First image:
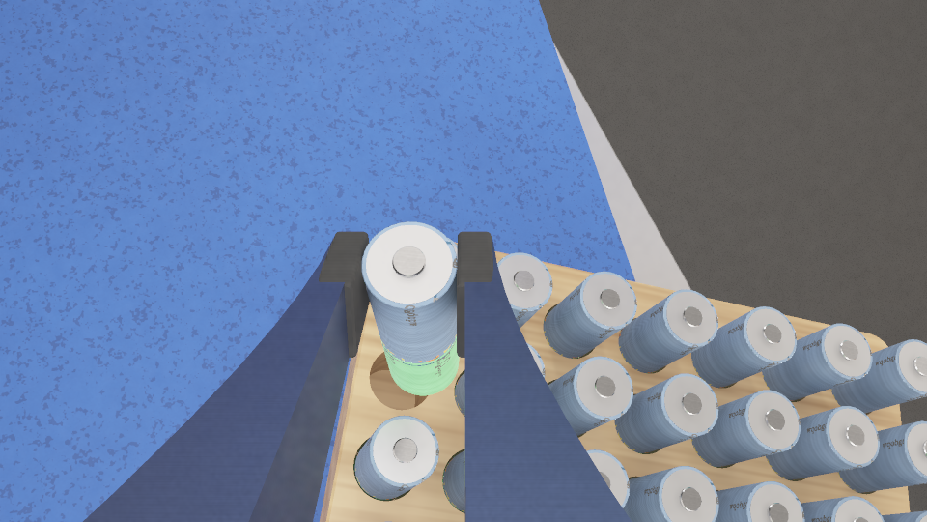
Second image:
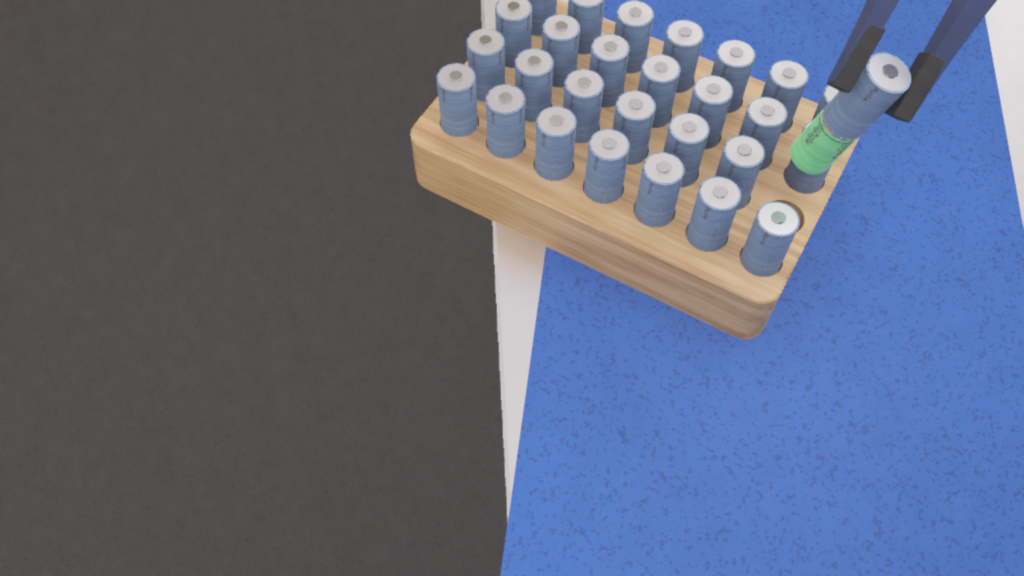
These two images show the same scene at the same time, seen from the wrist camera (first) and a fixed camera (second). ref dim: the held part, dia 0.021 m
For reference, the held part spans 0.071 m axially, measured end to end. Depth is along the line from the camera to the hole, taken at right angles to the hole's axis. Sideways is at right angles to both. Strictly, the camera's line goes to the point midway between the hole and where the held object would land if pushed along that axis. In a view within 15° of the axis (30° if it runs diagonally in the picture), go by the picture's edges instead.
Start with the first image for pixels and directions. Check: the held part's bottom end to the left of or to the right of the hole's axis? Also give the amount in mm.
0 mm
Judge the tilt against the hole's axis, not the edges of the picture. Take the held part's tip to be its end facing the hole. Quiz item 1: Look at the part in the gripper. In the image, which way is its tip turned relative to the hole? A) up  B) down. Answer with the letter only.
B
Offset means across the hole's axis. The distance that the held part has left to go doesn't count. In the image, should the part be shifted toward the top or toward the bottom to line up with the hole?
Toward the top
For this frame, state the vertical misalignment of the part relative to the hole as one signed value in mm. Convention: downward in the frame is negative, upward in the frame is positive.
-5 mm
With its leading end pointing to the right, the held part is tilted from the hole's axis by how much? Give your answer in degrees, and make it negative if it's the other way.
14
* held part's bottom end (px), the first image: (423, 361)
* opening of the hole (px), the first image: (401, 378)
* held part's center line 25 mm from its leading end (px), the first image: (419, 333)
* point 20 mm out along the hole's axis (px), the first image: (411, 364)
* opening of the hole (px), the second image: (783, 216)
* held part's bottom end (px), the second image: (809, 156)
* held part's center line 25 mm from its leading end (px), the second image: (835, 129)
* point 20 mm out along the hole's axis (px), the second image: (793, 194)
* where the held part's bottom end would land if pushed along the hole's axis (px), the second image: (786, 209)
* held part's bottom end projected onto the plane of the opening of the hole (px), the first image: (399, 393)
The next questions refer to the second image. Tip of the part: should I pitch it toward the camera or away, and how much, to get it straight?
Toward, 2°
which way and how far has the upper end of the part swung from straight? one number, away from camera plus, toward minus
-2°
